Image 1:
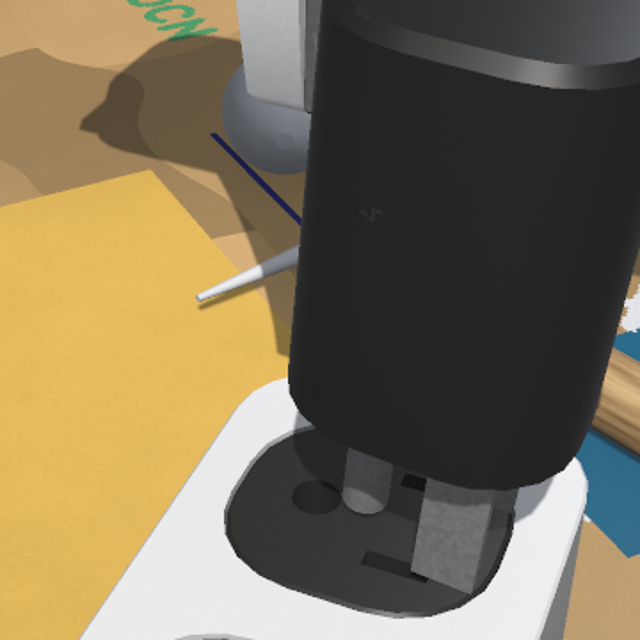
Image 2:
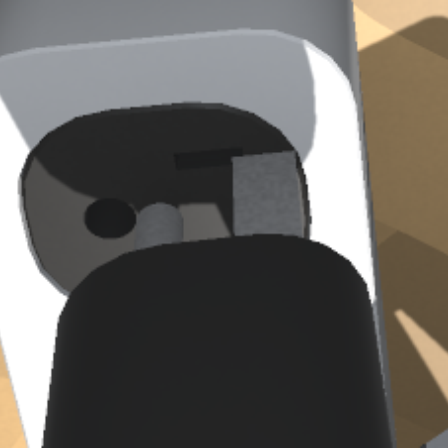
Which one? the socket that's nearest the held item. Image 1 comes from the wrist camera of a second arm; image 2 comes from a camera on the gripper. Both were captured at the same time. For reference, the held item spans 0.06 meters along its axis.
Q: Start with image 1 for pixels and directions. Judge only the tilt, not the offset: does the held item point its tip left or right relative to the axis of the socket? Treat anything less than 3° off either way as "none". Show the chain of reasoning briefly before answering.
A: Tip at (416,521)
50 mm back along its center line: (492,97)
If it were straight, that would be at (450,87)
The difference has a component of 41.4 px right
At about 12.22 px/mm, that's 41.4 / 12.22 = 3.4 mm
Its tail end leans asin(3.4 / 50) = 4° that way, so its tip points left
So: Left
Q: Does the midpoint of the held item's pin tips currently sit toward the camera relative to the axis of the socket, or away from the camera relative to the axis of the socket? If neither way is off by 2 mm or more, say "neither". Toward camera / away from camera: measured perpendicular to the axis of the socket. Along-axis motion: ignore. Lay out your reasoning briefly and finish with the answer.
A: Image 1: tip at (416,521), socket at (368,512)
Image 2: tip at (217,212), socket at (167,213)
Let g be the gap along the axis, d the offset away from image 1's camera, and s the offset to the right in image 1
s ≈ 5.0 mm
In image 1 it looks -0.5 mm out along the axis: 0.72 g + 0.69 d - 0.02 s = -0.5
In image 2 it looks -0.5 mm out along the axis: 0.64 g - 0.66 d - 0.39 s = -0.5
Solving: g = 0.8 mm, d = -1.4 mm
So: neither
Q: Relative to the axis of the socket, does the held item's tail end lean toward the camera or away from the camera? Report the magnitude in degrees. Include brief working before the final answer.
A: If it were straight, the held item would be seen about 46° from end-on
It's seen about 45° from end-on
Its tail end leans 46 - 45 = 1° toward the camera, so its tip points away from the camera
So: 1° toward
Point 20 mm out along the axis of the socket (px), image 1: (376,362)
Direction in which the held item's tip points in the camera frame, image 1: [-0.02, 0.80, 0.60]
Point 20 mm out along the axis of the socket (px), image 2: (145,359)
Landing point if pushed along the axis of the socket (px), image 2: (218,207)
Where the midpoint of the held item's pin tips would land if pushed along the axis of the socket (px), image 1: (416,526)
